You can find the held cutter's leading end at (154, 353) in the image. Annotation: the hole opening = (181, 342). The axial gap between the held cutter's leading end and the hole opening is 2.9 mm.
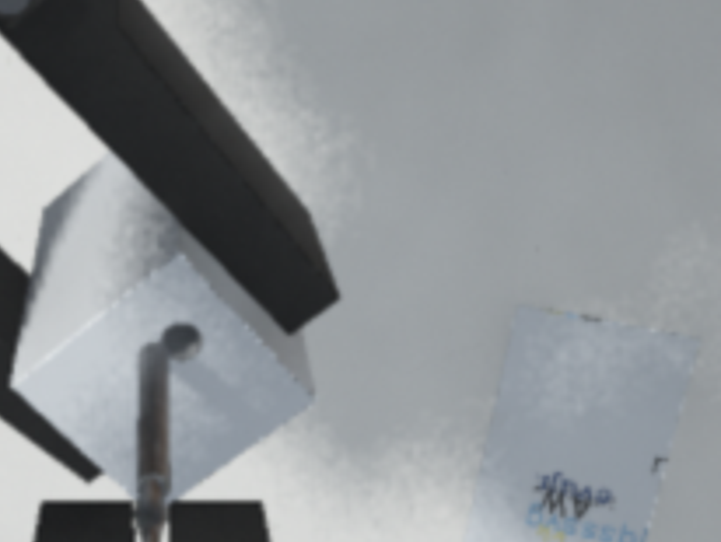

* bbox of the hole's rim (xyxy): [159, 322, 203, 361]
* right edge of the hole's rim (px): (203, 341)
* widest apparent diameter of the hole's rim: 43 px
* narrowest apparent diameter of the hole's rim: 38 px
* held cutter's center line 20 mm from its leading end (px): (153, 456)
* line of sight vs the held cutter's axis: 32.6°
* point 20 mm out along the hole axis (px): (185, 431)
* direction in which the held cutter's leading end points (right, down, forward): [0.00, -0.64, 0.77]
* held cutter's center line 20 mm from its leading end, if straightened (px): (154, 445)
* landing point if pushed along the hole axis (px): (153, 341)

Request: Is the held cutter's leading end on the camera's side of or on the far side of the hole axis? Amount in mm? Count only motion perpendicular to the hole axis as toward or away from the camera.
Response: 0.2 mm to the camera's side

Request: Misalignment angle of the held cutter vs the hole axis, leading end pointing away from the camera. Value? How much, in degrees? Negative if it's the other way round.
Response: -4.0
